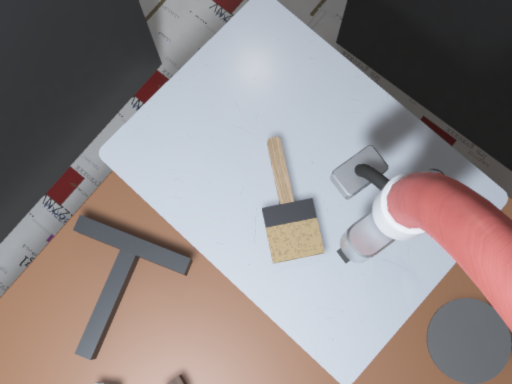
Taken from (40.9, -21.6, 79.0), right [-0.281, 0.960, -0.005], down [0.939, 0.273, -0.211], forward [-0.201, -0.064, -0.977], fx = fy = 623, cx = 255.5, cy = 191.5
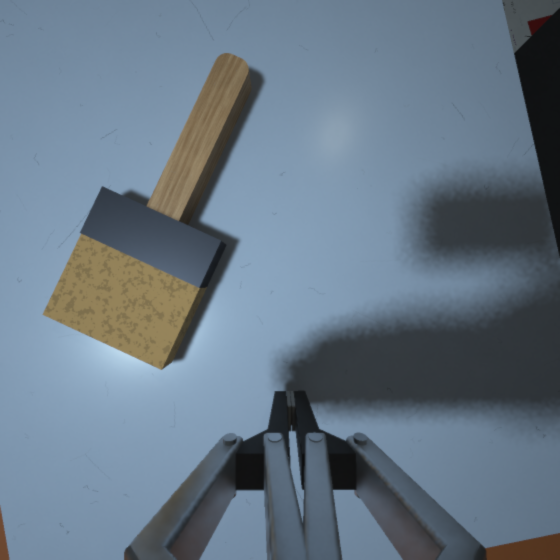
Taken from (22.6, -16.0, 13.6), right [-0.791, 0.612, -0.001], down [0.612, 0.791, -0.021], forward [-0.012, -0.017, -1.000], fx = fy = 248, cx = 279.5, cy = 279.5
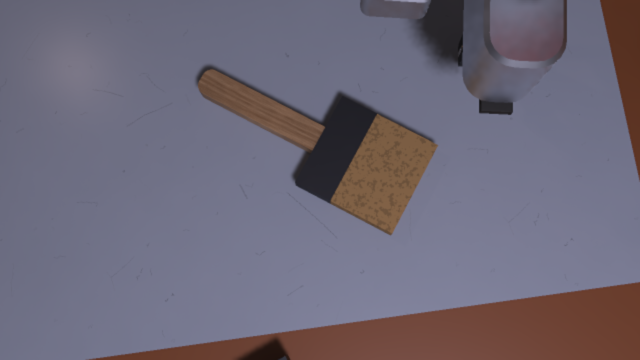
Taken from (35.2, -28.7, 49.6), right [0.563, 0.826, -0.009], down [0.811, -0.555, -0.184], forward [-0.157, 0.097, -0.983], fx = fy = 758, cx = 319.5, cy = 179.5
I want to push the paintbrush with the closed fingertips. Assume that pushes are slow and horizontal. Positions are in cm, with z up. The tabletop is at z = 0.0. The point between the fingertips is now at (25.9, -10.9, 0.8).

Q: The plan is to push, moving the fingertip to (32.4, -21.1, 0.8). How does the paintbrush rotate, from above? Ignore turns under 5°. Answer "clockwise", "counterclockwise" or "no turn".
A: clockwise

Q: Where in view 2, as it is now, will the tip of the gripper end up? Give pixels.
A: (68, 322)

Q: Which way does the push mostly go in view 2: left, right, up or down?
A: left

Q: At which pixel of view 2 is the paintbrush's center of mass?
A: (159, 234)
